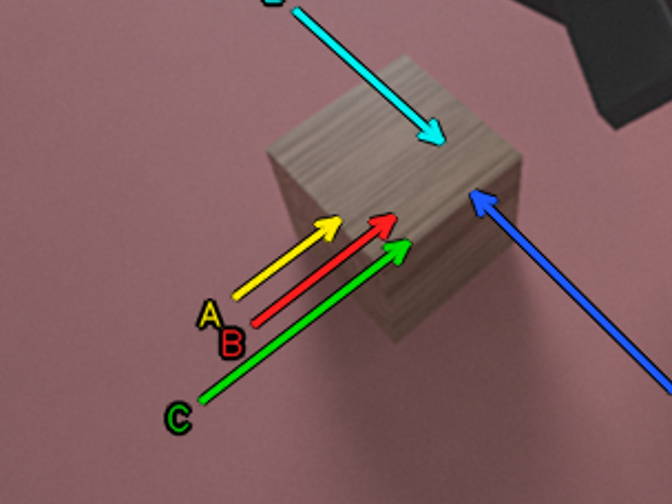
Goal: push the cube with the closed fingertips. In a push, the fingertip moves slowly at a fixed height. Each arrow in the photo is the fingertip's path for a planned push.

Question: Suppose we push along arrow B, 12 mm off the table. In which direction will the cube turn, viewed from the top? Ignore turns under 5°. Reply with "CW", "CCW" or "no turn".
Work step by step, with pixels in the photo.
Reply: The push goes from [254, 324] to [391, 218].
In the photo, it goes mostly right.
The center of mass is at [400, 199]. Projected to the push's height, it's at [401, 210].
The push's line passes through the center of mass.
Pushing right, through the center of mass, slides it with almost no turn.
Answer: no turn
